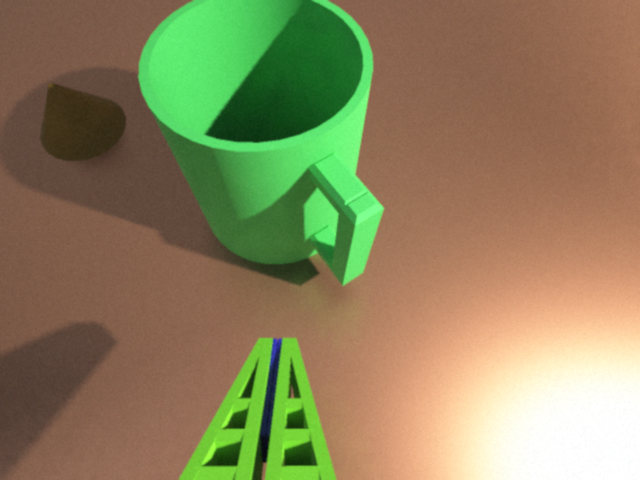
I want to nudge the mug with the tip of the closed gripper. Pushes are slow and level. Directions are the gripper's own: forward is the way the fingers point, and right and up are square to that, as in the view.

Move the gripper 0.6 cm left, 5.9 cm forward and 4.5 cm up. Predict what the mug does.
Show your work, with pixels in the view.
The push goes from (278, 351) to (271, 145).
In the view, it goes mostly up.
The center of mass is at (278, 161). Projected to the push's height, it's at (270, 102).
The push's line passes through the center of mass.
Pushing up, through the center of mass, slides it with almost no turn.
Answer: It slides along with almost no turn.
